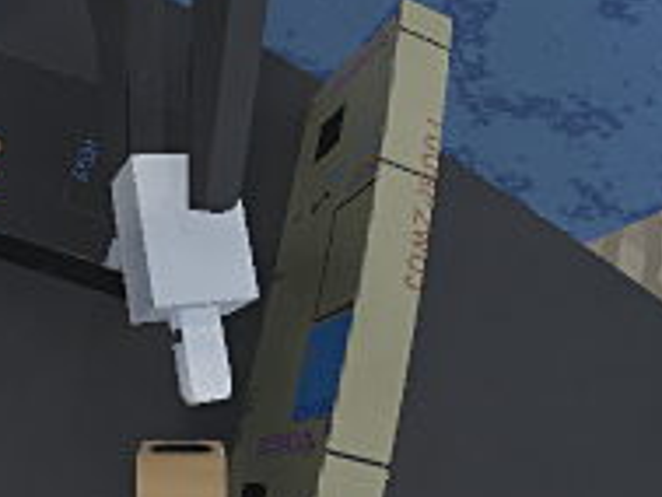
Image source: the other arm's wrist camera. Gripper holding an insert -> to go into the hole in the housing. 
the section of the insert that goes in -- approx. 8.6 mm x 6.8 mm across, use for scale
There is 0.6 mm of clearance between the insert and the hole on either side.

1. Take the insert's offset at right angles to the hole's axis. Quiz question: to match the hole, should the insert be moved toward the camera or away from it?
Toward it
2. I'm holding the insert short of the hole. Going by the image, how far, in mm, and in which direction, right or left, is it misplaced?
4.4 mm, right
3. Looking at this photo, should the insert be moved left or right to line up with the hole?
It should be moved left.
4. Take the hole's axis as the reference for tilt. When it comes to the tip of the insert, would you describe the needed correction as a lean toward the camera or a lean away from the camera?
Away
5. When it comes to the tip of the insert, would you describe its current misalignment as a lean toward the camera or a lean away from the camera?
Toward
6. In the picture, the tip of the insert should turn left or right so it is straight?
left
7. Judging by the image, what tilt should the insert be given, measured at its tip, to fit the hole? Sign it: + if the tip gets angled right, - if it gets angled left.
-9.2°
